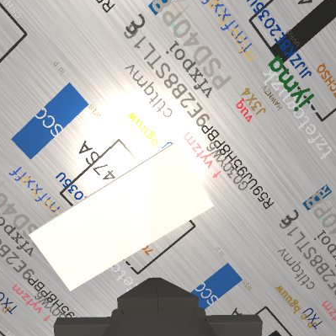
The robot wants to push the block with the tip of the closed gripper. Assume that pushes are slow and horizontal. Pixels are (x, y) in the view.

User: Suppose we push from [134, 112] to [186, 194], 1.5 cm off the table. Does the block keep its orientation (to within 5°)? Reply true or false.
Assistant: false

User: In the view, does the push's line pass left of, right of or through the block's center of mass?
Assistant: Right of it

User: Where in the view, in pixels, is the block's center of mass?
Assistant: [122, 214]

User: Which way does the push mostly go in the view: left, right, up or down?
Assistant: down
